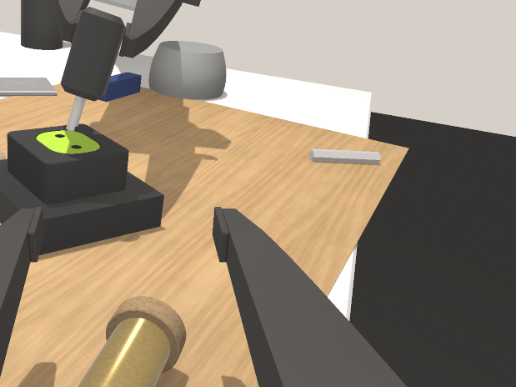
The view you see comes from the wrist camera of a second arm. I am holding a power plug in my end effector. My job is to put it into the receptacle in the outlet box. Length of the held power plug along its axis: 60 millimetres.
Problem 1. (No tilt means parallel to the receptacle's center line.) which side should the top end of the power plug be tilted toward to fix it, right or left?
left
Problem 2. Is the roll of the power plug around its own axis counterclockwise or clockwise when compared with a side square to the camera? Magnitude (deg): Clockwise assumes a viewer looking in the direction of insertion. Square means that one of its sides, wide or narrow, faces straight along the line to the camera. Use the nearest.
4° clockwise
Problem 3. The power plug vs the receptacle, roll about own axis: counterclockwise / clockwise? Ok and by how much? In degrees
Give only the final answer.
37° clockwise
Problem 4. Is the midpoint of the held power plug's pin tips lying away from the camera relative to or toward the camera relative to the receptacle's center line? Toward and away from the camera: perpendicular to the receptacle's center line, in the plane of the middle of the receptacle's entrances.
Toward
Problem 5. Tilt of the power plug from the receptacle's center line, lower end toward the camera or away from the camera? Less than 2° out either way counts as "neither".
Toward
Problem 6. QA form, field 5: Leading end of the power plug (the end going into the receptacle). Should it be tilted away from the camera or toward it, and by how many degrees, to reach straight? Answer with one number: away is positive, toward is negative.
9°
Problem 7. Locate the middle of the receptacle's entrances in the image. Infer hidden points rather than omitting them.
(67, 141)
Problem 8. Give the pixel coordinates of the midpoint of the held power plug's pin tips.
(71, 128)
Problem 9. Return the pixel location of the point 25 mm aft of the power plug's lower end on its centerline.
(85, 82)
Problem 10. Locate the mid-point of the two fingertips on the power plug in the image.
(98, 40)
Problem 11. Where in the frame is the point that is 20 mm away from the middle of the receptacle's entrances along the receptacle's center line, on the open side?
(69, 105)
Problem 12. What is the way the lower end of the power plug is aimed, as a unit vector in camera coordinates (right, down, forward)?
[-0.32, 0.91, 0.28]
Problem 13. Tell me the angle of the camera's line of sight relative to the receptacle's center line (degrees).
71
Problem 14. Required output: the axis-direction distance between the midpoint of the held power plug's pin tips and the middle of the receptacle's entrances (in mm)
8.9
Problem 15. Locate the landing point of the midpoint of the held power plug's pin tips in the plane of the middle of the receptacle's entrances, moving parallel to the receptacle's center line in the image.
(71, 143)
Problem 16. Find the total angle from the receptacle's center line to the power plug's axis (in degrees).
17
